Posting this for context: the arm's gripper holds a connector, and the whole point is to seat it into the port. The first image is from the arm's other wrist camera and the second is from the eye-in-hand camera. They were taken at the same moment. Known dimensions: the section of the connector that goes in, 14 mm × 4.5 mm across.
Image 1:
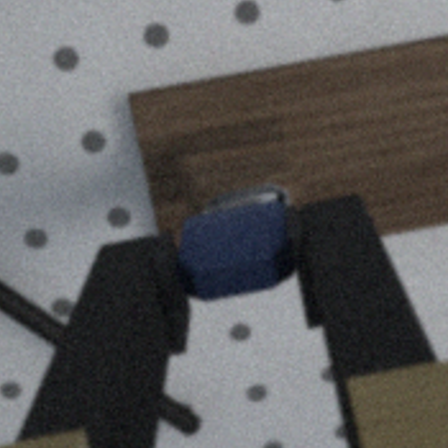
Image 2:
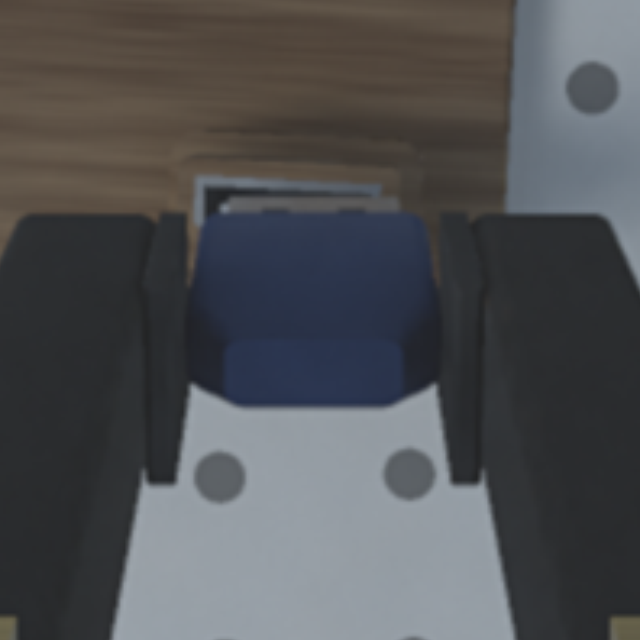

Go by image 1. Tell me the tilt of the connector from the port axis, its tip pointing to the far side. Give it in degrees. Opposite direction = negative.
13
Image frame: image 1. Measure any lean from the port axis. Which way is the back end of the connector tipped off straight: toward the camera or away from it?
The back end is tipped toward the camera.
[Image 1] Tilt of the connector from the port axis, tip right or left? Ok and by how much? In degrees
right, 3°
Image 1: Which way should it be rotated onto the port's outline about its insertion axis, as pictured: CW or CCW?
CW
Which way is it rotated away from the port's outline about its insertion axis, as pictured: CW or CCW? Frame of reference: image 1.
CCW
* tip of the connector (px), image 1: (236, 213)
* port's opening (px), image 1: (247, 203)
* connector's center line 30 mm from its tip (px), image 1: (235, 268)
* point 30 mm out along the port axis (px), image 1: (268, 291)
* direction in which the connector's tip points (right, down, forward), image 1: [0.00, -0.26, 0.97]
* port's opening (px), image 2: (286, 217)
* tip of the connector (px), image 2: (313, 221)
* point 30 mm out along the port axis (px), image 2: (257, 244)
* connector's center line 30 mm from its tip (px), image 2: (313, 346)
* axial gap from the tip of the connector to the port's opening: 3.0 mm
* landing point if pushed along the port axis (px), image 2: (315, 219)
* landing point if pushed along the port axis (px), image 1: (234, 205)
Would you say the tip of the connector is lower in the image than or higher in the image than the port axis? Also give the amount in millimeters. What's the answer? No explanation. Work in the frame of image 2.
lower, 0.2 mm
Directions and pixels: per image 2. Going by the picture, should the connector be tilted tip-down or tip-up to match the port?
tip-down
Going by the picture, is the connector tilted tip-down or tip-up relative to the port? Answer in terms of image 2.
tip-up
